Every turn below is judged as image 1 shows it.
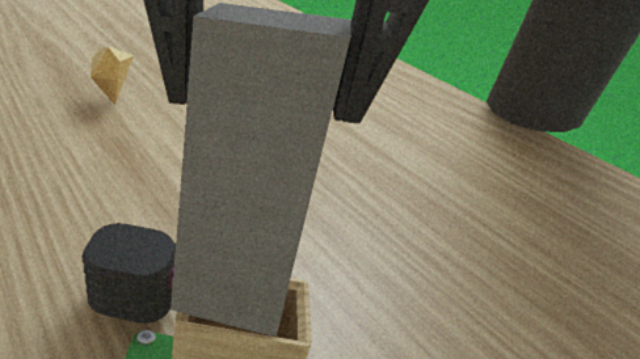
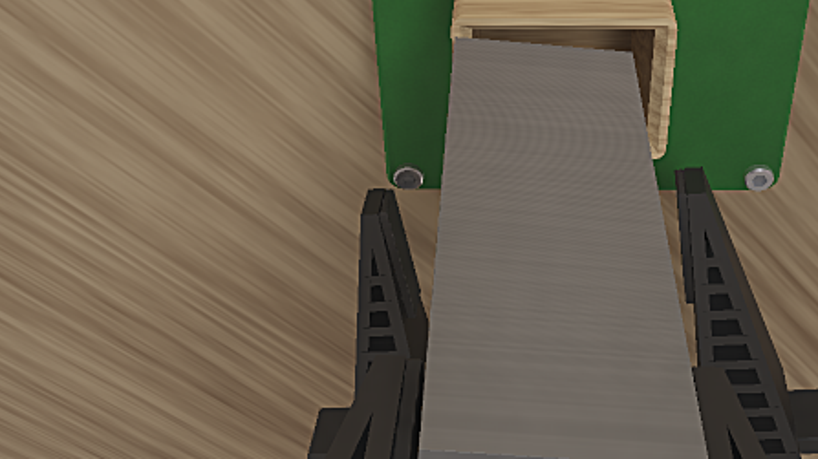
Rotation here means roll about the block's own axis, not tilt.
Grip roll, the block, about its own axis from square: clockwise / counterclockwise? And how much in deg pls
Clockwise, 5°
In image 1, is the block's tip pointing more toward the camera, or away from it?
Away
